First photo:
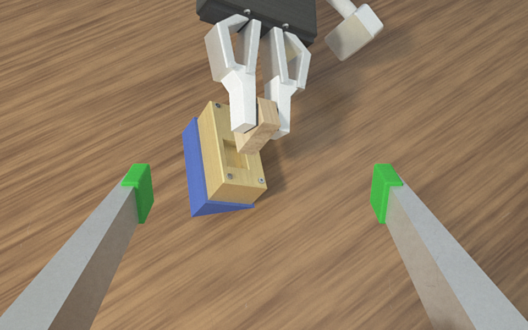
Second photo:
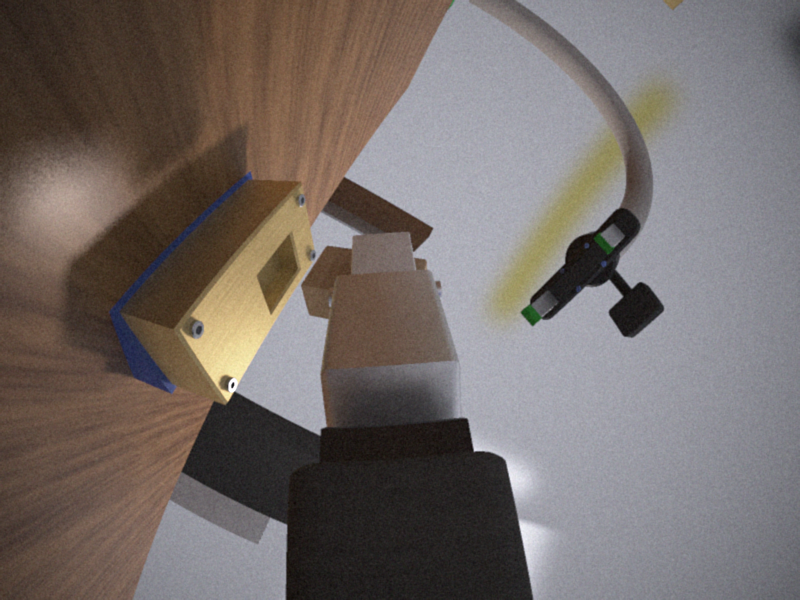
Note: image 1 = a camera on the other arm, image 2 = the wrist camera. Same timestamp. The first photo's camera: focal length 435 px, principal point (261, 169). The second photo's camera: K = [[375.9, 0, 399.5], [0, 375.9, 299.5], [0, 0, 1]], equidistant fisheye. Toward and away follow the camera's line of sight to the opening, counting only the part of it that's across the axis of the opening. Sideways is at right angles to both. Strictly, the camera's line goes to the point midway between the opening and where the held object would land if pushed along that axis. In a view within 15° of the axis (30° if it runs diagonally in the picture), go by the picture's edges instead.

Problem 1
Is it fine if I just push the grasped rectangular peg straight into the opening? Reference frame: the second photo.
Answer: Yes. It's lined up and straight, so guide it straight in.
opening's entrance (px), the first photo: (235, 153)
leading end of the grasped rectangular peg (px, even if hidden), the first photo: (243, 142)
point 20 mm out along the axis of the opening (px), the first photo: (248, 138)
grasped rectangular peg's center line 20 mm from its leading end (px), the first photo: (256, 126)
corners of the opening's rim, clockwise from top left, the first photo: (223, 138), (243, 142), (248, 168), (227, 165)
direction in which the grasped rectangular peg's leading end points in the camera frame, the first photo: [-0.50, 0.53, 0.69]
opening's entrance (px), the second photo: (281, 272)
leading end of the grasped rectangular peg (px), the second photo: (316, 279)
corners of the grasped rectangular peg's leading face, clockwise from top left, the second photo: (325, 247), (330, 275), (308, 312), (300, 285)
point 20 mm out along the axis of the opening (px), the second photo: (328, 279)
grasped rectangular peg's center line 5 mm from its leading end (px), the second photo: (328, 281)
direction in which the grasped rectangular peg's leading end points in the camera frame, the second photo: [-0.97, -0.16, 0.19]
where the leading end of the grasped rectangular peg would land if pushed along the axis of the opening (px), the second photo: (282, 273)
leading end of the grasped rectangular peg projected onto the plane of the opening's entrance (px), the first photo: (234, 153)
